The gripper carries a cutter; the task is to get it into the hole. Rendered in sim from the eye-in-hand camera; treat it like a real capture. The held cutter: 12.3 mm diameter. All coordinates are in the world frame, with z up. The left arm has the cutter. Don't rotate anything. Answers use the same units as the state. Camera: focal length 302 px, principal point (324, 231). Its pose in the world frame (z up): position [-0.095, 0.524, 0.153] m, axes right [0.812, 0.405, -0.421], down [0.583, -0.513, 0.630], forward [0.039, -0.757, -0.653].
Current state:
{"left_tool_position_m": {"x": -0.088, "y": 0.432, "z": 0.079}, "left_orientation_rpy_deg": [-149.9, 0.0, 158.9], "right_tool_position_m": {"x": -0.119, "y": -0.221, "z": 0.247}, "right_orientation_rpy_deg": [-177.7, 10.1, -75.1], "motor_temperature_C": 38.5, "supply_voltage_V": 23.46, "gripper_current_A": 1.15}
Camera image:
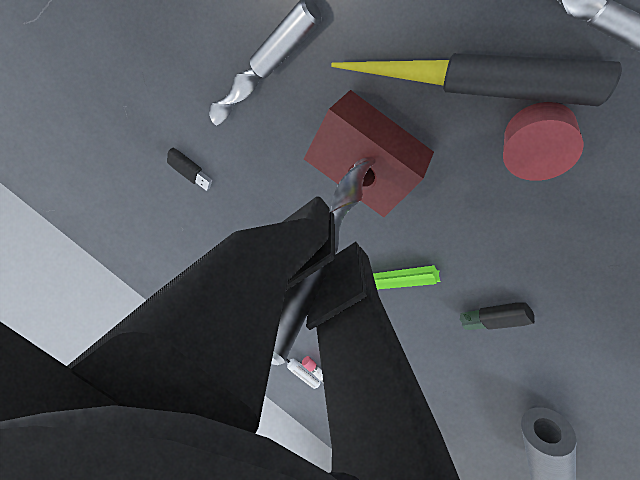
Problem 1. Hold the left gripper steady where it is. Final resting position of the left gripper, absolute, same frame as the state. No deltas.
{"x": -0.088, "y": 0.432, "z": 0.079}
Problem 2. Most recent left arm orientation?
[-149.9, 0.0, 158.9]
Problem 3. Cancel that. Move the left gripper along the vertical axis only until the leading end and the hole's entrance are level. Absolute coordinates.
{"x": -0.088, "y": 0.432, "z": 0.077}
